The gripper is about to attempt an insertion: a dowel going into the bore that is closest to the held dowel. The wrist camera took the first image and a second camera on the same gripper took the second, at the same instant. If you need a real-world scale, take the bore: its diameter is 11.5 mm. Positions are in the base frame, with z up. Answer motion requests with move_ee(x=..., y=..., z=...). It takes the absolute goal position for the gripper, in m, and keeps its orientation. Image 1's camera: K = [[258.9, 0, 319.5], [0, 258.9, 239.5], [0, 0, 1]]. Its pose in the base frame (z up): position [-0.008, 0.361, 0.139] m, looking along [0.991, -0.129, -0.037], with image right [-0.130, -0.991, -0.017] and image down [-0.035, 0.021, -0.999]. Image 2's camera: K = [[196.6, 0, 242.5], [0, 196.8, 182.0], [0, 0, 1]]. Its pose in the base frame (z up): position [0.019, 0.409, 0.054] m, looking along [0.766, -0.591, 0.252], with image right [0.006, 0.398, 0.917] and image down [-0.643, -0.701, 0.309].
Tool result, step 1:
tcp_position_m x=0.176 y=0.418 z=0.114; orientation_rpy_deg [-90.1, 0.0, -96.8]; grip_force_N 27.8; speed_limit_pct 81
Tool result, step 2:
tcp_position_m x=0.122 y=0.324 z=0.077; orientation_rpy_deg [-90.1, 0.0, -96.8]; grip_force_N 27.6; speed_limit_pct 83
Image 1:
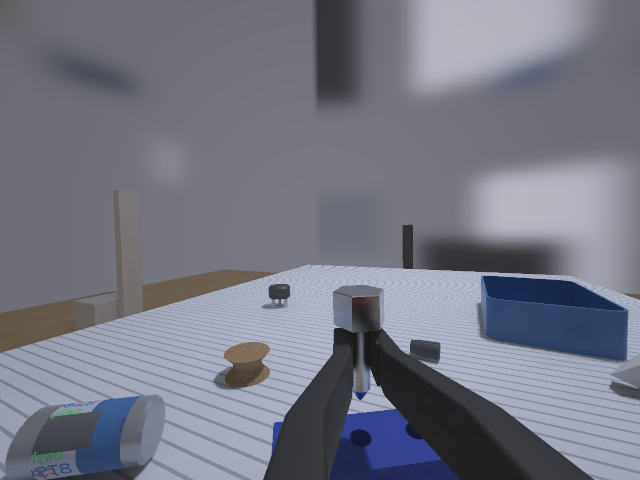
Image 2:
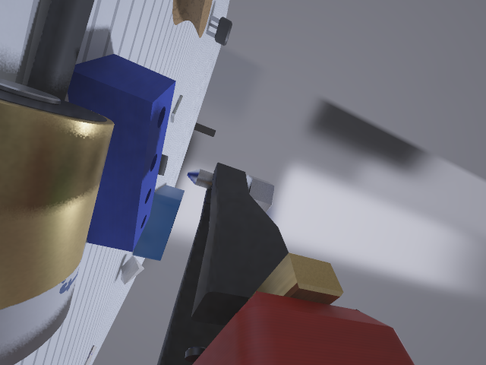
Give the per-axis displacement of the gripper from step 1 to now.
x=-0.054 y=-0.094 z=-0.037
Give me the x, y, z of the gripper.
x=0.122 y=0.324 z=0.077
